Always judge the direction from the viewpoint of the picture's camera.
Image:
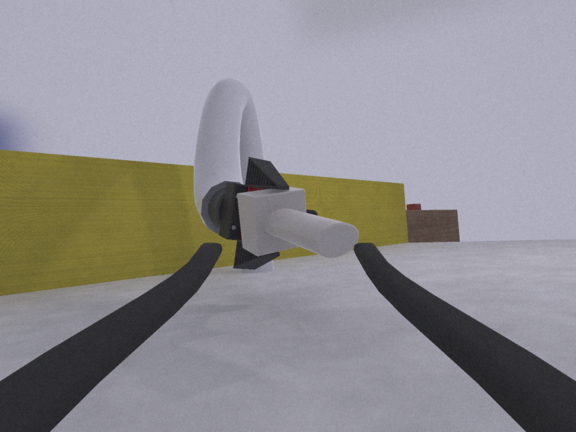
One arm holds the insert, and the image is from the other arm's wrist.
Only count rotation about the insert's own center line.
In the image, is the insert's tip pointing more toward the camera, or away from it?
Toward
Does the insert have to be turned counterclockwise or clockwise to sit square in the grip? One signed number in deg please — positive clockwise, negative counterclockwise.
16
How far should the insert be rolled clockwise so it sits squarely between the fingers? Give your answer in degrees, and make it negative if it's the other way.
16
